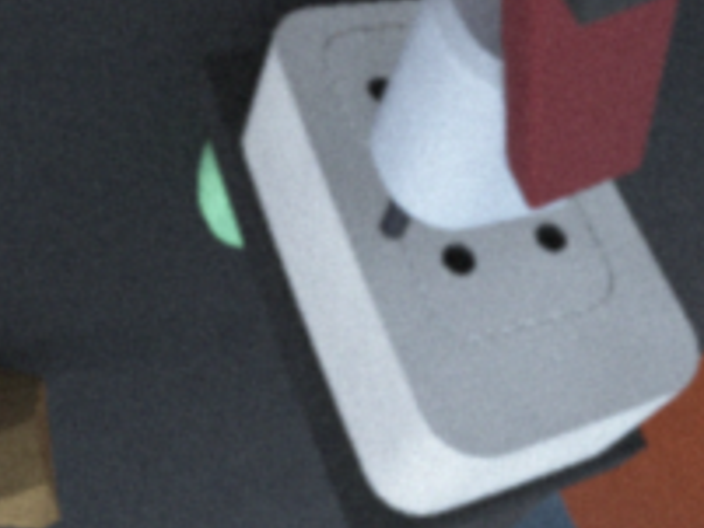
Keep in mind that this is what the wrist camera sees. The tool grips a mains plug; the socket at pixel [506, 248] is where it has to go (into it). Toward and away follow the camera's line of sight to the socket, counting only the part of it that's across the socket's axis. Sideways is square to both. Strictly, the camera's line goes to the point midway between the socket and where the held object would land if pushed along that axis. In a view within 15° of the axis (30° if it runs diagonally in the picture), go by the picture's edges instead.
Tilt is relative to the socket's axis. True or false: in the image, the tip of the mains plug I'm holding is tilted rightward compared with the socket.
True
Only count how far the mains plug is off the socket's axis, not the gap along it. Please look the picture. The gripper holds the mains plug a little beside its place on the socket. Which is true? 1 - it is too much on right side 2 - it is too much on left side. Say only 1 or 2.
2
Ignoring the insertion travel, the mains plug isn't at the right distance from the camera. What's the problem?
It's too close to the camera.
